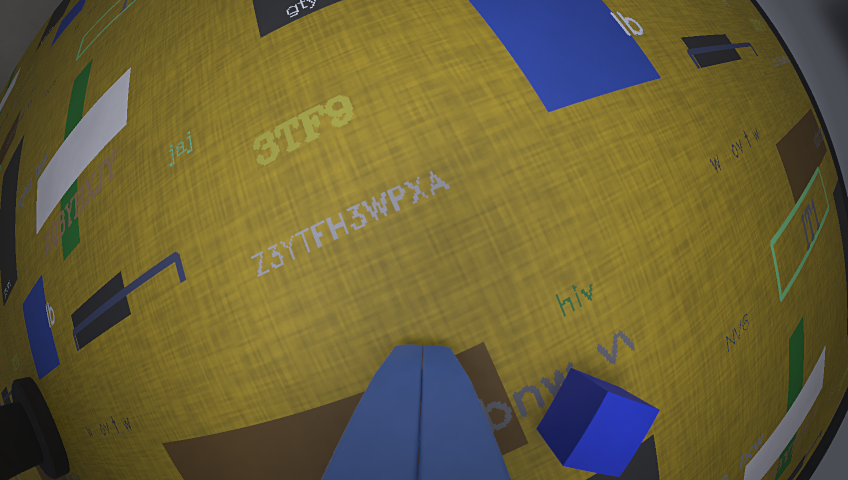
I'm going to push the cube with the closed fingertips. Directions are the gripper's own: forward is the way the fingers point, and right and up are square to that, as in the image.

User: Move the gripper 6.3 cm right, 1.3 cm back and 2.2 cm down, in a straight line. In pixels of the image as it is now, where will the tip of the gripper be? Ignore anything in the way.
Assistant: (602, 411)

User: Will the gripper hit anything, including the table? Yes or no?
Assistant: Yes

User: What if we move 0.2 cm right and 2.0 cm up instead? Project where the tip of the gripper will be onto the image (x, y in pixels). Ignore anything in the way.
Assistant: (433, 294)

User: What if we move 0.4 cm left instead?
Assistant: (407, 348)
